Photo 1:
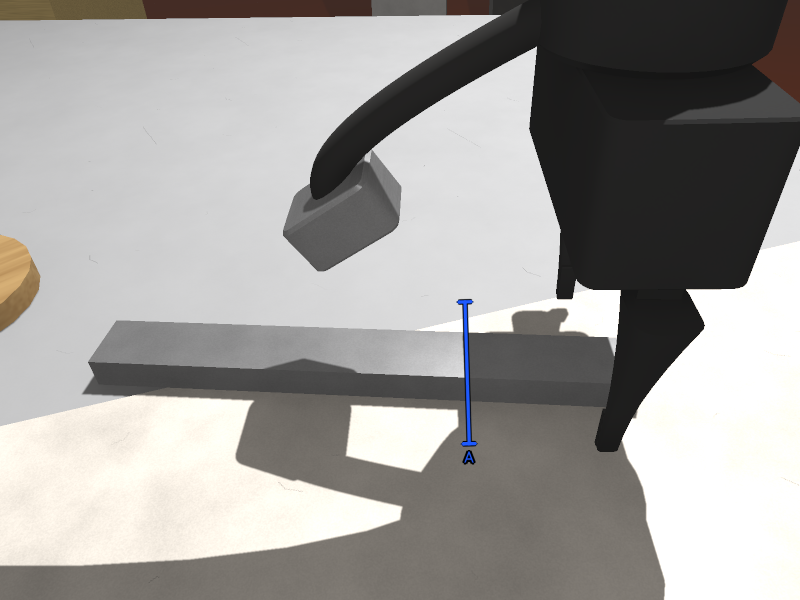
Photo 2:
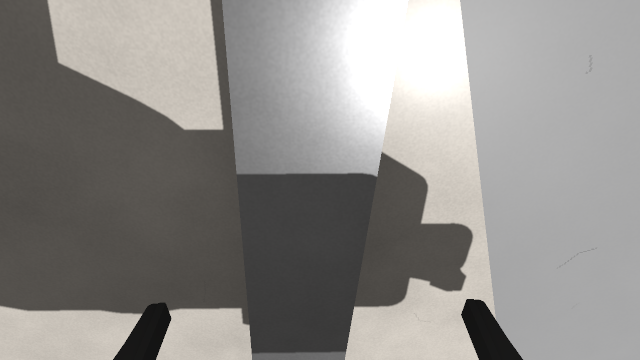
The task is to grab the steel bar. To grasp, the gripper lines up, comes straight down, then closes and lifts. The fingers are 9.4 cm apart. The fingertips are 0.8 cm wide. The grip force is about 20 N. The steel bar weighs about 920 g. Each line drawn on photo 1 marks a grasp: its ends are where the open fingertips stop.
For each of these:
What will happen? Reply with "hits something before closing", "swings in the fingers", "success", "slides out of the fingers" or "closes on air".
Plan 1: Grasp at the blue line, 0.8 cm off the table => swings in the fingers
